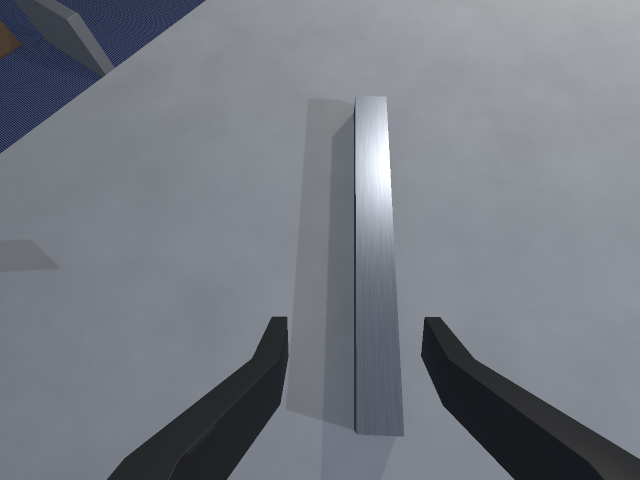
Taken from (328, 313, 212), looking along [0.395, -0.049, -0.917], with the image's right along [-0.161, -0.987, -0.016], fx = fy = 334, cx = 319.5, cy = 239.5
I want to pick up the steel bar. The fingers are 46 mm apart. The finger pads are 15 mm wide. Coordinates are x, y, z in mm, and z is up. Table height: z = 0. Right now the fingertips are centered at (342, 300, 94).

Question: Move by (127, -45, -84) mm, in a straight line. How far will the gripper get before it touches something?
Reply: All the way

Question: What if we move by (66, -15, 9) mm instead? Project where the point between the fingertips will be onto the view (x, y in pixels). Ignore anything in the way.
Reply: (360, 158)

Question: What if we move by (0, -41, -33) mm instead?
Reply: (441, 331)
